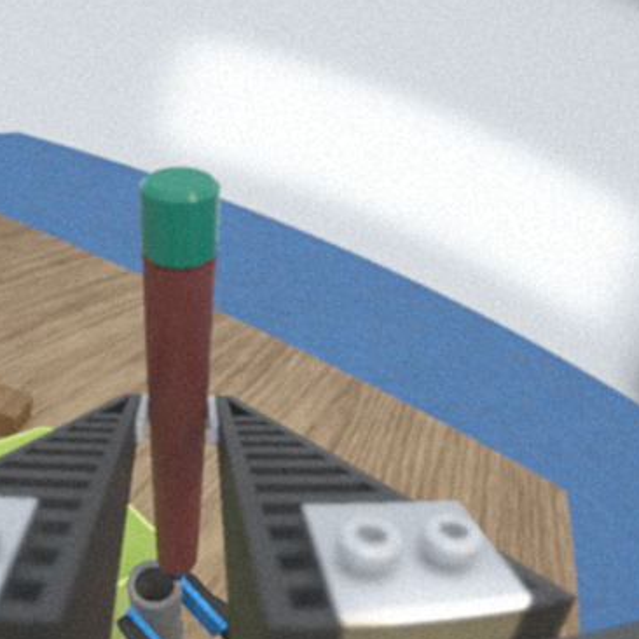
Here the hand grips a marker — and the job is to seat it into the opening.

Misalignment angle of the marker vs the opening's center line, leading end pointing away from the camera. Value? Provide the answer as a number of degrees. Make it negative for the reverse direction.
+1.3
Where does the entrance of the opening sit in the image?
(154, 583)
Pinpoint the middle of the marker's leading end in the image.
(176, 582)
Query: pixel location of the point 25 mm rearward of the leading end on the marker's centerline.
(177, 544)
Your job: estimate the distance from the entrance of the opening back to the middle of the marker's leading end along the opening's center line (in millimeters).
0.2 mm
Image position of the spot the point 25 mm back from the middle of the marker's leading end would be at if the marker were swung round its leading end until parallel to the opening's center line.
(177, 543)
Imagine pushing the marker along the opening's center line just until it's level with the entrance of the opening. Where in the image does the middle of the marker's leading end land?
(176, 582)
